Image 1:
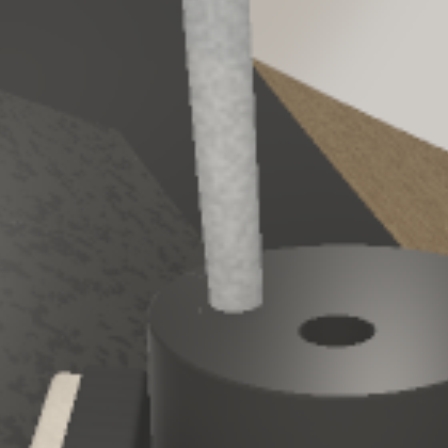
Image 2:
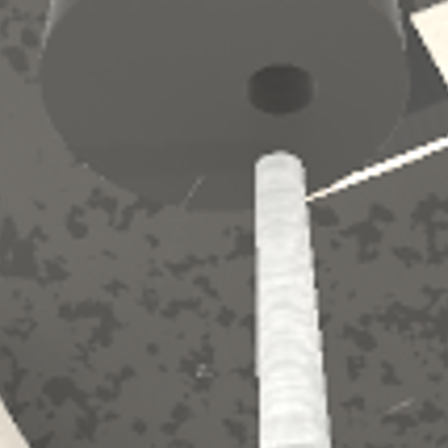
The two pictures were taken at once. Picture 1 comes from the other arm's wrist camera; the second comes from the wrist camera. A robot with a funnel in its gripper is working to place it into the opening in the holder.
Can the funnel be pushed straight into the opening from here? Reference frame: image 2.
Not yet. Swing the funnel's rear end 3° toward the viewer, pivoting on its tip. Shift the funnel 0.6 mm to the right and 11.1 mm toward the viewer. Then slide it straight in.
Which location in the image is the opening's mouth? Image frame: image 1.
[336, 330]
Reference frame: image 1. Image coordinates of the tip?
[236, 301]
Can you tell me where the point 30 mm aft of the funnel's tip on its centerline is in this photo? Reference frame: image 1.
[218, 40]
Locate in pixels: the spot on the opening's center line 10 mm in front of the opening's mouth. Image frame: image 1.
[338, 248]
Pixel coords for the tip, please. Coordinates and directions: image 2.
[278, 168]
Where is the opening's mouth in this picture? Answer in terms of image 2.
[280, 90]
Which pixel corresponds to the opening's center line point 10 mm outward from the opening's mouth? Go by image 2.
[283, 153]
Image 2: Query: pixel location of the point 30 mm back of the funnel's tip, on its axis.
[291, 386]
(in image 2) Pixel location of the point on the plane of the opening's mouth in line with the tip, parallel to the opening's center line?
[278, 153]
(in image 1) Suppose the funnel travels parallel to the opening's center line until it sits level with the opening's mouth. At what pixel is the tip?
[236, 320]
